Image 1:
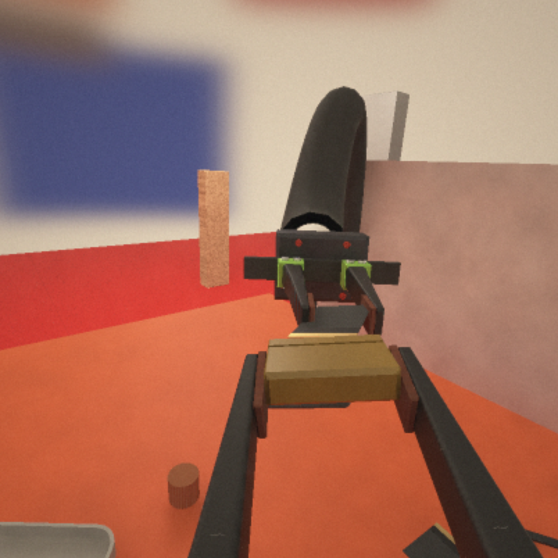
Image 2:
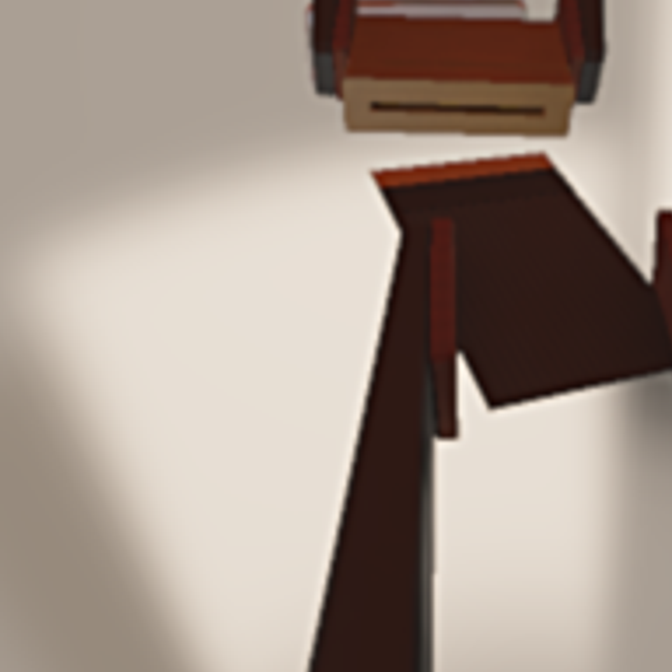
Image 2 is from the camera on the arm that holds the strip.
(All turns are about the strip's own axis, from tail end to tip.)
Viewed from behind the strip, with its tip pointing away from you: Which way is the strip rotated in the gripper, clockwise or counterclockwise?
clockwise
